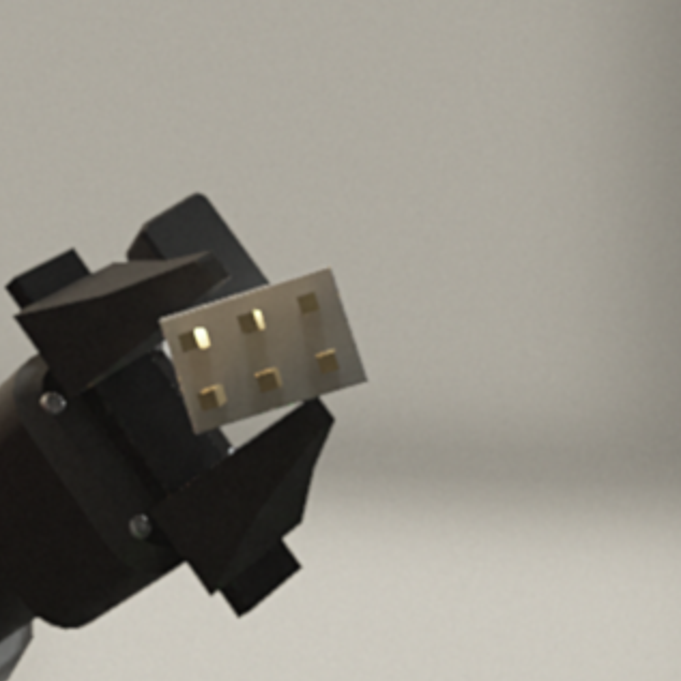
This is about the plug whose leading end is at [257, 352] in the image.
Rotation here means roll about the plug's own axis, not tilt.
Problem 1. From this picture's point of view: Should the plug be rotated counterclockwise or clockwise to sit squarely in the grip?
Counterclockwise
